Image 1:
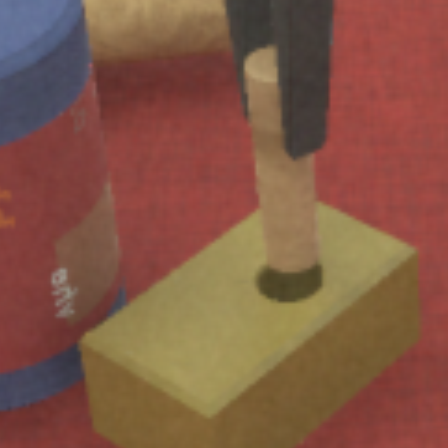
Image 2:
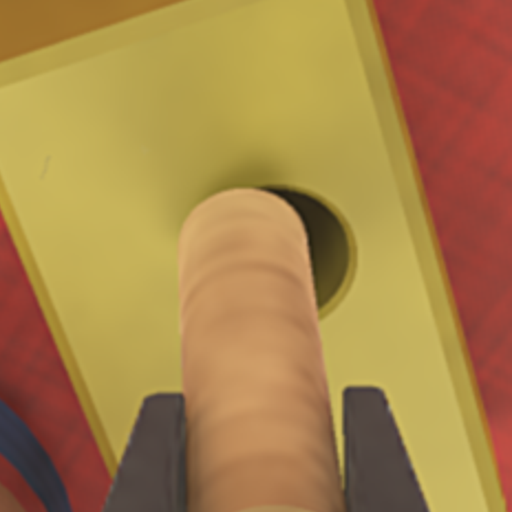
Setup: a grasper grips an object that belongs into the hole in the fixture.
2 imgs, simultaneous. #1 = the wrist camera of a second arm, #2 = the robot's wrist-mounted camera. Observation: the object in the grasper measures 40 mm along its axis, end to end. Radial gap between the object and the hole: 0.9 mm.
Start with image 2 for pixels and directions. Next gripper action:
Tilt the object's rear end 2° toward the camera, pivoting on its leading end. Shift the object 2.4 mm right and 2.5 mm away from the camera. Then guide it straight in.

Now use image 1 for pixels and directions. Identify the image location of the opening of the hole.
(290, 278)

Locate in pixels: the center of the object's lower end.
(293, 253)

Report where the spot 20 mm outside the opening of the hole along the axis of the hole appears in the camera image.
(282, 183)

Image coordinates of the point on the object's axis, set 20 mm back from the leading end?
(283, 162)

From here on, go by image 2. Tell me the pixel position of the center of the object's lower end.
(241, 247)

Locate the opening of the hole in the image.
(275, 261)

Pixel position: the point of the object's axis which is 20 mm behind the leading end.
(254, 390)

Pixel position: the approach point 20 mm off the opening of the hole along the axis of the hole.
(281, 391)

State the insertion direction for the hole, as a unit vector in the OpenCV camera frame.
[0.06, -0.59, 0.81]

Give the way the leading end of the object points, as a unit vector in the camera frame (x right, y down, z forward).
[0.02, -0.62, 0.79]

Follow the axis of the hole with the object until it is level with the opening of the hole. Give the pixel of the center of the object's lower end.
(241, 232)

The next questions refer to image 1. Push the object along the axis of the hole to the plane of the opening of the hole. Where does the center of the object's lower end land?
(294, 265)

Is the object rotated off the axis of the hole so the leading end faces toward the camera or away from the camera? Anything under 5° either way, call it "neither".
neither

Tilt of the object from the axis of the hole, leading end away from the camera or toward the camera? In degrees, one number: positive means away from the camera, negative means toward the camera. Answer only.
3
